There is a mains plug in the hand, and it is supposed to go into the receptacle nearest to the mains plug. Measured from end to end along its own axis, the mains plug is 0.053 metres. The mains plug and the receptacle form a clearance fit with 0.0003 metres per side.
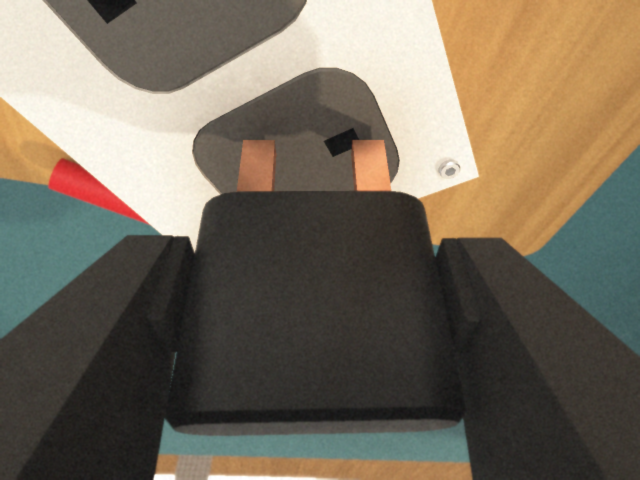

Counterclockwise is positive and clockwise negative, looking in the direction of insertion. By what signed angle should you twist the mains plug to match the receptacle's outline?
+28°

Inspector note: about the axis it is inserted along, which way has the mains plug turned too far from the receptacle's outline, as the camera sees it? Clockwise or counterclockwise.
clockwise

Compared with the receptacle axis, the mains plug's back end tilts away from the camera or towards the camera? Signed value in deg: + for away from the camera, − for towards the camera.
10

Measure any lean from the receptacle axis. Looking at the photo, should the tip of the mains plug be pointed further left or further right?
It should be pointed further right.

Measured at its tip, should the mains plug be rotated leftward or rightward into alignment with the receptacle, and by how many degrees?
Rightward, 2°

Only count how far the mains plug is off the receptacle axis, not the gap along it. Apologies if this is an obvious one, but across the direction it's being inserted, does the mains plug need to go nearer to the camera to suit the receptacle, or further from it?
further

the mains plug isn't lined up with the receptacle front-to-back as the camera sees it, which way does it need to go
back, away from the camera

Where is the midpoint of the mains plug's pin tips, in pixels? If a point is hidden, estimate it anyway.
(313, 145)

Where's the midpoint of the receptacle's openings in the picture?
(297, 162)

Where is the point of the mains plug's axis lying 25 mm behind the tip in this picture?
(315, 248)

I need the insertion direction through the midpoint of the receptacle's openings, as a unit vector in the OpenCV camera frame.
[-0.01, -0.73, 0.68]

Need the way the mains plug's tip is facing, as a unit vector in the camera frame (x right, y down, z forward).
[-0.02, -0.84, 0.54]

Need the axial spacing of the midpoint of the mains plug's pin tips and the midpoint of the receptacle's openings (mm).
2

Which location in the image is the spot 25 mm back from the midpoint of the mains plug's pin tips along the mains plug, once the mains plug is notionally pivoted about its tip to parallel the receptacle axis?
(312, 232)

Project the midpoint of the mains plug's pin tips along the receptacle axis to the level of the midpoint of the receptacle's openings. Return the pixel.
(313, 140)
